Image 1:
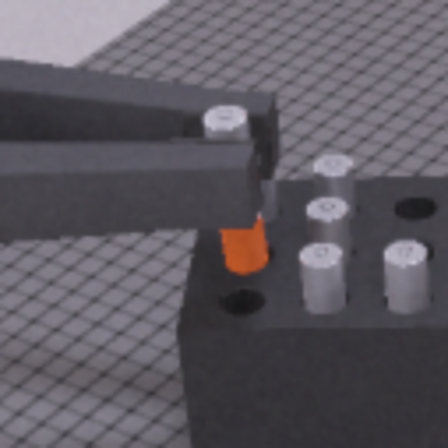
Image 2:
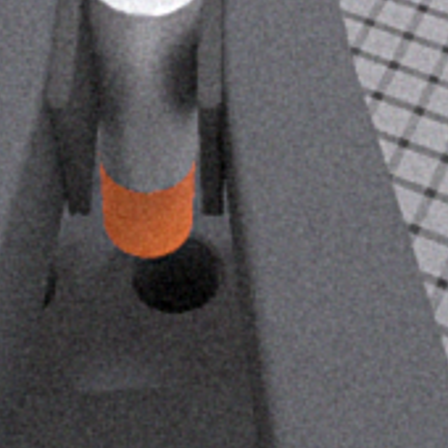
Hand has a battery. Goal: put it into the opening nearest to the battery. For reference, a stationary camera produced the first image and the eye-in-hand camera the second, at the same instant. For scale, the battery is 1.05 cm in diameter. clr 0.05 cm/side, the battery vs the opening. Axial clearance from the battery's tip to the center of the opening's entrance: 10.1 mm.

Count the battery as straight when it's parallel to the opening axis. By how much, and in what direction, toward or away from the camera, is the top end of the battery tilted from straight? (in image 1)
2° toward the camera
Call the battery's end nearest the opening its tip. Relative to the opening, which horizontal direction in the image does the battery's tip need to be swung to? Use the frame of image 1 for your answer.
Left
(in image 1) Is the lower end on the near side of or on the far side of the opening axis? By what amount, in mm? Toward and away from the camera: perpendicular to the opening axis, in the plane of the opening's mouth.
2.6 mm to the far side
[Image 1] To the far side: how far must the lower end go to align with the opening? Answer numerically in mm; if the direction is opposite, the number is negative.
-2.6
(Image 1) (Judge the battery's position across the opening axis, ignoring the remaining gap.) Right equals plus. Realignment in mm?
-2.1 mm
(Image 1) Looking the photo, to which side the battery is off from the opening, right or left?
Right
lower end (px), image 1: (247, 261)
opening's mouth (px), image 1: (243, 300)
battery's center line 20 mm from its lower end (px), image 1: (237, 196)
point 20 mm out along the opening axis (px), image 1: (235, 235)
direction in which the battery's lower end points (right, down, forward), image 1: [0.15, 0.82, 0.56]
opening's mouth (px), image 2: (175, 271)
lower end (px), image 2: (147, 220)
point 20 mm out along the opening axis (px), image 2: (170, 183)
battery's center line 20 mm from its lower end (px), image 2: (147, 123)
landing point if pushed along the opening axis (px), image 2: (151, 262)
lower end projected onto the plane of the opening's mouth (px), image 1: (250, 294)
